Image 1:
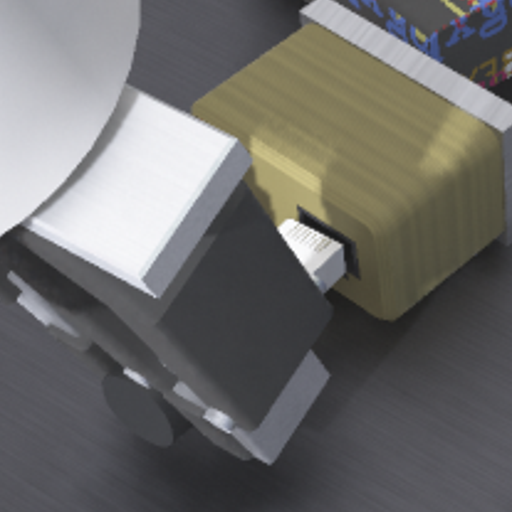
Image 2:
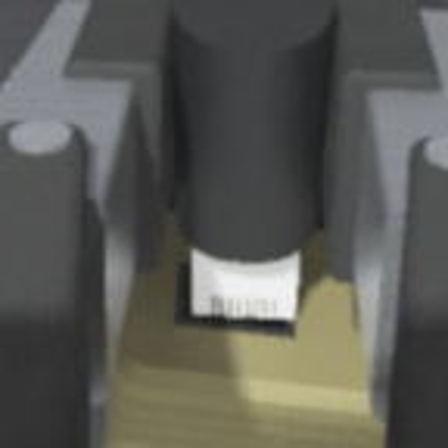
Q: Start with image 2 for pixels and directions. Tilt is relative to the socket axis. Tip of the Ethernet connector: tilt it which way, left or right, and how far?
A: 7° to the left
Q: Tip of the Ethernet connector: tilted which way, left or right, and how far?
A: 7° to the right
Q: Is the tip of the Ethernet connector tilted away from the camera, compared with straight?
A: Yes
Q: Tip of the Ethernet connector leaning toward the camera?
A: No
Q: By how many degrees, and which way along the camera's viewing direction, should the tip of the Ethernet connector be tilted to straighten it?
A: 3° toward the camera
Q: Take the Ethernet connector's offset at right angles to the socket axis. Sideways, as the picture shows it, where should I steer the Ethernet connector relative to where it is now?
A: Further left
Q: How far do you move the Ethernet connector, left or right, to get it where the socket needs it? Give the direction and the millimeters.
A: 0.8 mm left
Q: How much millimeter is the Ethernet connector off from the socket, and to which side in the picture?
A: 0.8 mm to the right
